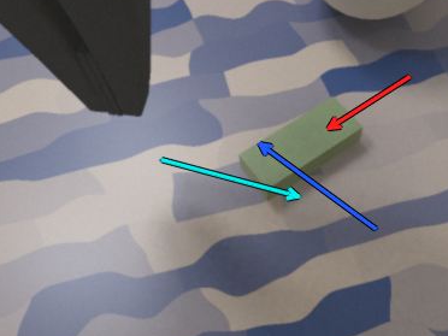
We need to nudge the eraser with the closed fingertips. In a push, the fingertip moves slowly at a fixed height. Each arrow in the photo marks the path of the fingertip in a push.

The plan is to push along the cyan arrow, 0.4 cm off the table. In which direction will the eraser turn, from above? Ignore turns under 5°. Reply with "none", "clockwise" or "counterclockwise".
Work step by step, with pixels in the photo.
The push goes from (162, 160) to (297, 196).
In the photo, it goes mostly right.
The center of mass is at (301, 147).
The push's line passes below the center of mass.
Pushing right, below the center of mass, turns it counterclockwise.
Answer: counterclockwise
